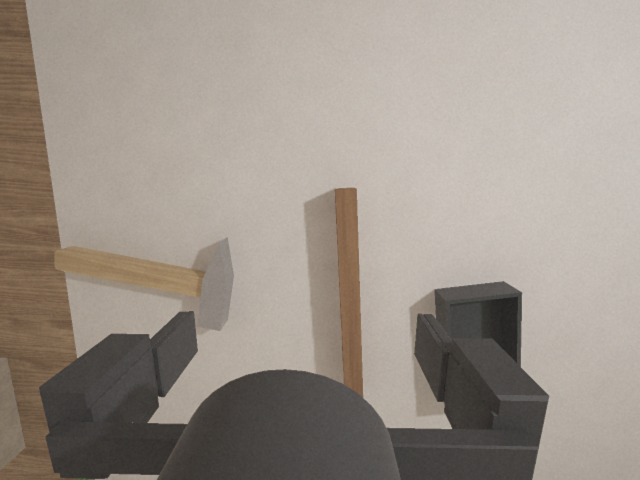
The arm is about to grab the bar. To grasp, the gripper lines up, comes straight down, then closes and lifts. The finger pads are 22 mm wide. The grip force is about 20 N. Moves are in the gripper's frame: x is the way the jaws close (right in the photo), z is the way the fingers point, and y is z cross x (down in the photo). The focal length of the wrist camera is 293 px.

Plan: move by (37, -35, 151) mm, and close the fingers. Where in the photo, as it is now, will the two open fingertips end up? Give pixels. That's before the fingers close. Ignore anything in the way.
(298, 217) and (410, 217)

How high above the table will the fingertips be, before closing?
17 mm

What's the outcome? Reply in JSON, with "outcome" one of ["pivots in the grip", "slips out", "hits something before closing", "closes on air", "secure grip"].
{"outcome": "secure grip"}
